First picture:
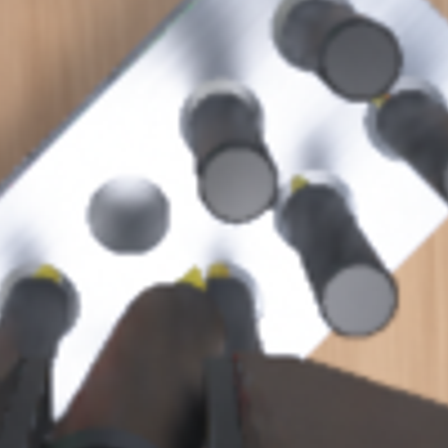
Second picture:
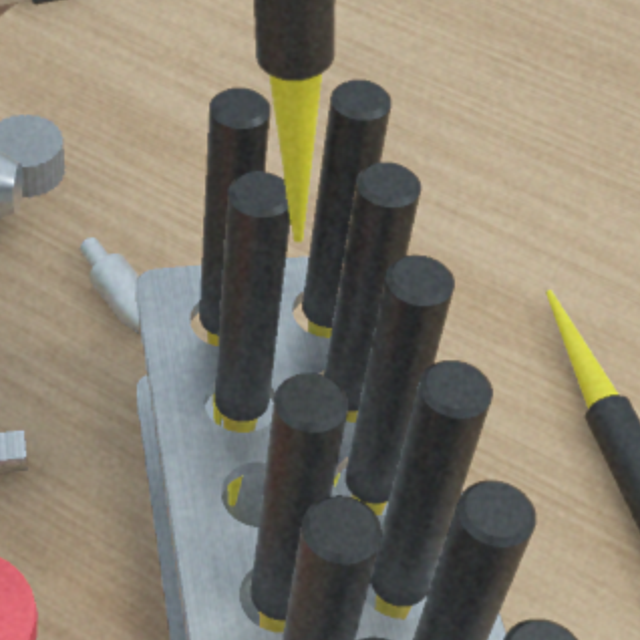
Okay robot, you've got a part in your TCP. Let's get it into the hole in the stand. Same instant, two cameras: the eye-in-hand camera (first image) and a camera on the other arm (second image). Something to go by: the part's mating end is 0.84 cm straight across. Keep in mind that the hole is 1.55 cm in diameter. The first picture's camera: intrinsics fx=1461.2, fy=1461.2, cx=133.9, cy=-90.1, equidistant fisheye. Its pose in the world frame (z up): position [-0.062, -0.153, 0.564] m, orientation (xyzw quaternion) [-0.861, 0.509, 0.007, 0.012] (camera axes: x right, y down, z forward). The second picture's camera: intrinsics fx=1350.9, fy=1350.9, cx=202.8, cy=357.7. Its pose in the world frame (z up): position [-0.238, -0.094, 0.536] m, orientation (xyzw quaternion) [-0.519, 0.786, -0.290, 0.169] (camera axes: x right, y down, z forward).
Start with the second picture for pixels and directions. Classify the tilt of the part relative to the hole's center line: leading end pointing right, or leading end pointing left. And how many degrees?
right, 5.6°
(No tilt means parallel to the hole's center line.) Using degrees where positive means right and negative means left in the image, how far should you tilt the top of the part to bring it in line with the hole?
5.6°
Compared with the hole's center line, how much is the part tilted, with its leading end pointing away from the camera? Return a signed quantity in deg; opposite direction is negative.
+2.0
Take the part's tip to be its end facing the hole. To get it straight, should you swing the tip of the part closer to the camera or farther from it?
closer
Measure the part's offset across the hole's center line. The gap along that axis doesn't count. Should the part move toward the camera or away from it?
toward
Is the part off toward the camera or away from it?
away
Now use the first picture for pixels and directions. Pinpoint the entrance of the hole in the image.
[129, 215]
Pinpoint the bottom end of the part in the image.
[194, 271]
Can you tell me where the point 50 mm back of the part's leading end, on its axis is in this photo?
[163, 353]
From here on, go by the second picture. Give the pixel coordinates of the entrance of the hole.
[260, 494]
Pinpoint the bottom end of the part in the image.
[298, 239]
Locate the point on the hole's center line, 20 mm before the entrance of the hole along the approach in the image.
[267, 434]
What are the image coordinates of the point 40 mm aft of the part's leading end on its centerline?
[295, 50]
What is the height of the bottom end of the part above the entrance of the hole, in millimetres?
60.9 mm
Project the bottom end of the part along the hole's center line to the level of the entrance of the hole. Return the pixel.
[271, 448]
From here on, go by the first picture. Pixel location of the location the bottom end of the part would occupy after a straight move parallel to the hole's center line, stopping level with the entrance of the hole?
[189, 190]
